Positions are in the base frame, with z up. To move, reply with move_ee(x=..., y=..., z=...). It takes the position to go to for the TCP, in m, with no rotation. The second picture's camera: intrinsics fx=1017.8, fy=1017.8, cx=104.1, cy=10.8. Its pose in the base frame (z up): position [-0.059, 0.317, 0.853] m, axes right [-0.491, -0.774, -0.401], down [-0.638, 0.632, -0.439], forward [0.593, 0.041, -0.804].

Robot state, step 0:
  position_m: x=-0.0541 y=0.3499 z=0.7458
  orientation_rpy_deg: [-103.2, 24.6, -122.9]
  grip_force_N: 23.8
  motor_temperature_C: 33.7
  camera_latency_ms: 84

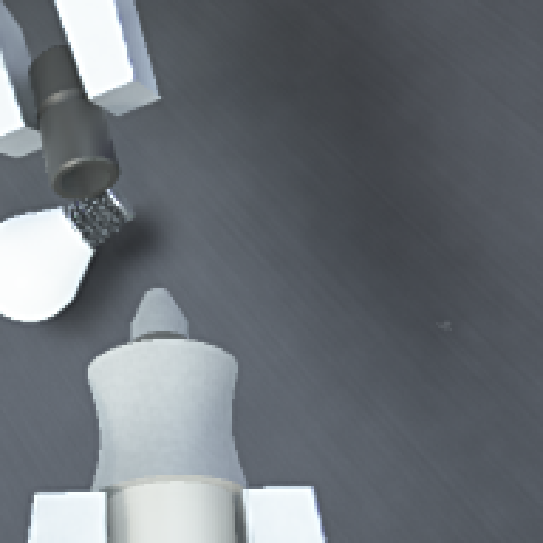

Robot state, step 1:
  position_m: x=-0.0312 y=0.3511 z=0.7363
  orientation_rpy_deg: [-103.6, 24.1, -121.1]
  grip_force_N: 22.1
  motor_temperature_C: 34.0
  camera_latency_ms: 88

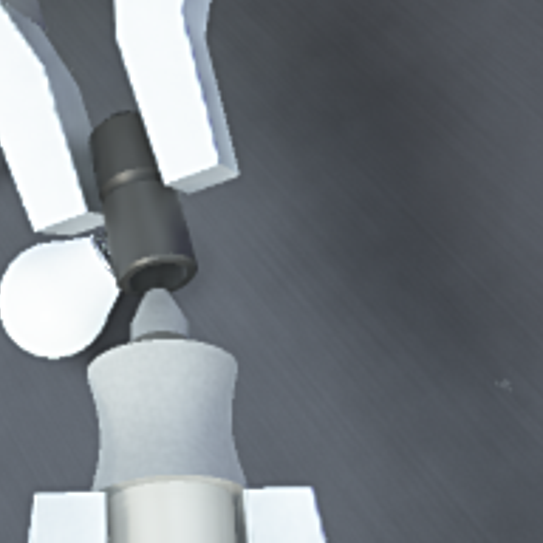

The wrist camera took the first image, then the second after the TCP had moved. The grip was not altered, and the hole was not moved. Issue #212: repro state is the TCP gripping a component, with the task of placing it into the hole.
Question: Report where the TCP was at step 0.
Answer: x=-0.0541 y=0.3499 z=0.7458
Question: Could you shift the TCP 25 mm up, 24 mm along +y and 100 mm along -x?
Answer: move_ee(x=-0.1312, y=0.3751, z=0.7613)
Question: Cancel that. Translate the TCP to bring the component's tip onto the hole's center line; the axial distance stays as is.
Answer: move_ee(x=-0.0313, y=0.3500, z=0.7381)
